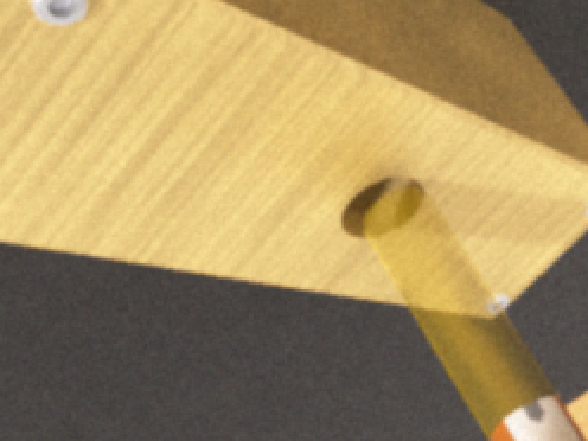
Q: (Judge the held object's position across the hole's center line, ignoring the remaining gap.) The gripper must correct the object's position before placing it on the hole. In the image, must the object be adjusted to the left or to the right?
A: To the left
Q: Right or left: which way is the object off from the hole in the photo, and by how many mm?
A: Right, 1 mm
